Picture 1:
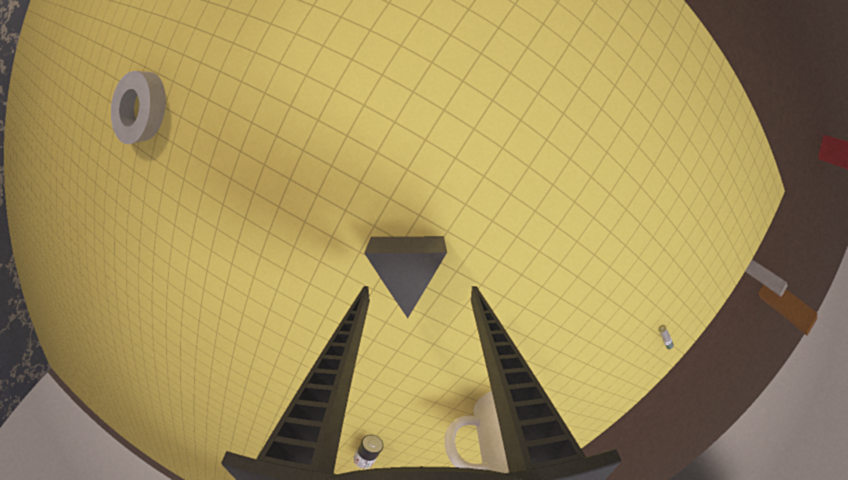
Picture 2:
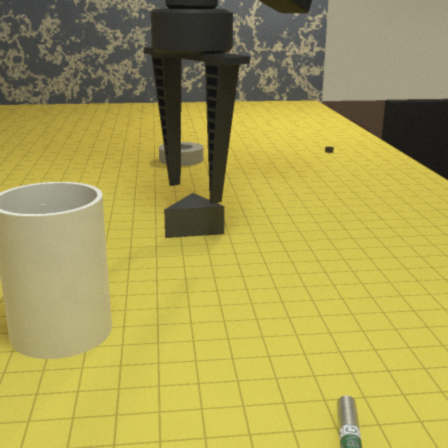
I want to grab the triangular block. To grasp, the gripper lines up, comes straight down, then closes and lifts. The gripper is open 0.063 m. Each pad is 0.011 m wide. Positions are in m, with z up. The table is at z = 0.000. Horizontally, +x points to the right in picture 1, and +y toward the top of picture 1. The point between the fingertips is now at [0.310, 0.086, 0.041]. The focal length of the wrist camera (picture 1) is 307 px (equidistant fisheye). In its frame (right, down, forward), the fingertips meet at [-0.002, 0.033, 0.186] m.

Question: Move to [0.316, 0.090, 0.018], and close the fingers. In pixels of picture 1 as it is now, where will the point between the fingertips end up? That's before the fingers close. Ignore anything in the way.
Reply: [429, 270]

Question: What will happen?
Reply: A finger hits the triangular block on the way in.

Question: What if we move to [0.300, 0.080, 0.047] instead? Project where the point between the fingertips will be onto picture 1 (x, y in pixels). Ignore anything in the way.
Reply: [404, 306]

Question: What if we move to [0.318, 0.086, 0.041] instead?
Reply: [433, 294]

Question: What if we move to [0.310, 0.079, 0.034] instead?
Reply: [420, 296]

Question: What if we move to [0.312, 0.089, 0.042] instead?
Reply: [423, 289]
